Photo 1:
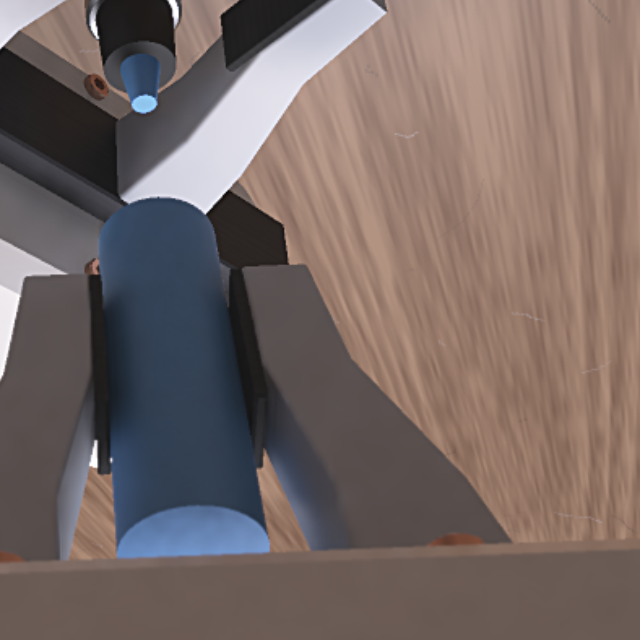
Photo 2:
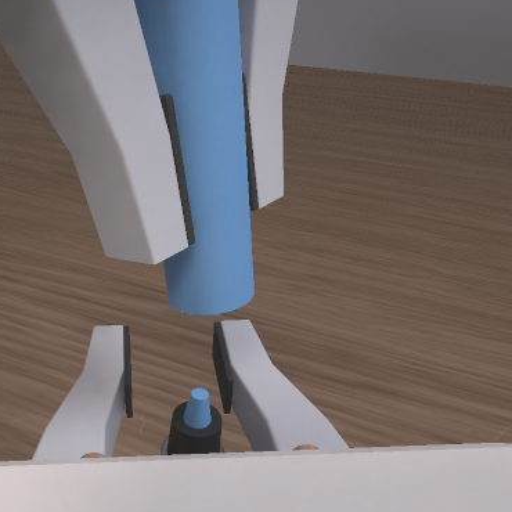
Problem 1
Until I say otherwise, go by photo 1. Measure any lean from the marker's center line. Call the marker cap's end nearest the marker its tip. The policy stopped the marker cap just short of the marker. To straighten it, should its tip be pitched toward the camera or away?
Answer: Its tip should be pitched toward the camera.
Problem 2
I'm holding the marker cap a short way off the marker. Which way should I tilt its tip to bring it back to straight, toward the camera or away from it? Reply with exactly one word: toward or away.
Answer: toward
